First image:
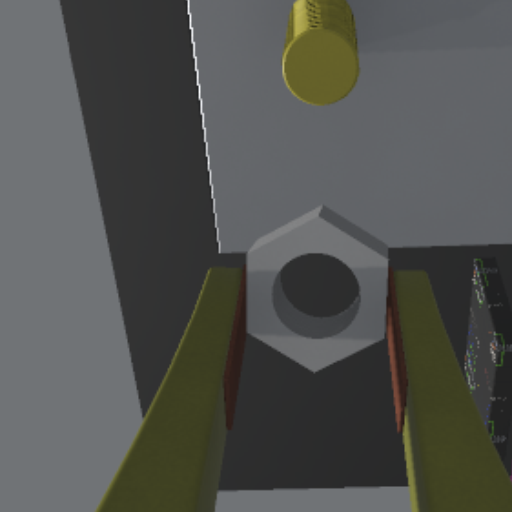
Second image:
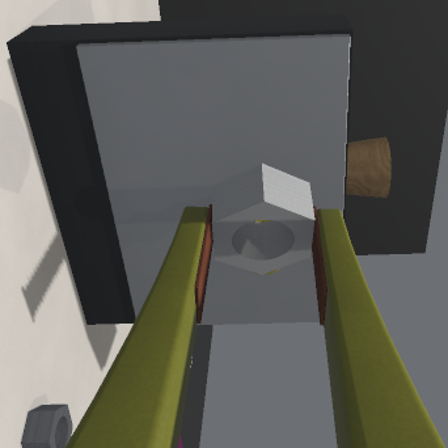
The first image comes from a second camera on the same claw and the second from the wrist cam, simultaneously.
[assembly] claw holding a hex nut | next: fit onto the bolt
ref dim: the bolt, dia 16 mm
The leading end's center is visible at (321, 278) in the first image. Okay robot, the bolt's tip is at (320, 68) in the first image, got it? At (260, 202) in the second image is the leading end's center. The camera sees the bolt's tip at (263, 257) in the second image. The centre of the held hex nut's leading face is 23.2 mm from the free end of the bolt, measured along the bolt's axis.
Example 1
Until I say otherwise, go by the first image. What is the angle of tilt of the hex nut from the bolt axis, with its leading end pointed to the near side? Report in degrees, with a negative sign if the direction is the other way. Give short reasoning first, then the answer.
If it were straight, the hex nut would be seen about 31° from end-on
It's seen about 15° from end-on
Its tail end leans 31 - 15 = 16° to the near side, so its leading end points to the far side
Final answer: -16
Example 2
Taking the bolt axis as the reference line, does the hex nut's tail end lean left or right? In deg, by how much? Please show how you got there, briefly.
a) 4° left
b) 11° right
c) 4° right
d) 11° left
Leading end at (321, 278)
10 mm back along its center line: (317, 291)
If it were straight, that would be at (320, 305)
The difference has a component of 3.5 px left
At about 5.33 px/mm, that's 3.5 / 5.33 = 0.7 mm
Its tail end leans asin(0.7 / 10) = 4° that way, so its leading end points right
Final answer: a
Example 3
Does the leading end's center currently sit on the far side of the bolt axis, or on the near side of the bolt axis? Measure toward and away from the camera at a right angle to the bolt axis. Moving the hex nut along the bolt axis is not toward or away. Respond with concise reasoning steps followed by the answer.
The first image: leading end at (321, 278), bolt at (320, 68)
The second image: leading end at (260, 202), bolt at (263, 257)
Let g be the gap along the axis, d the offset away from the first image's camera, and s the offset to the right in the first image
s ≈ 1.0 mm
In the first image it looks 40.0 mm out along the axis: 0.28 g + 0.96 d - 0.01 s = 40.0
In the second image it looks -15.0 mm out along the axis: 0.58 g - 0.82 d = -15.0
Solving: g = 23.4 mm, d = 34.8 mm
Final answer: far side
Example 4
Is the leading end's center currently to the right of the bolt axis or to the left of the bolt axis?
right
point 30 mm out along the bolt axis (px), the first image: (318, 120)
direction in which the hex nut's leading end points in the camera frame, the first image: [0.06, -0.28, 0.96]
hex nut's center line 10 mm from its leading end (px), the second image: (262, 230)
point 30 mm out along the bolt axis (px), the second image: (262, 315)
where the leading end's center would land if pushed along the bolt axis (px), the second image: (261, 164)
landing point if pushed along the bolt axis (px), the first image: (322, 225)
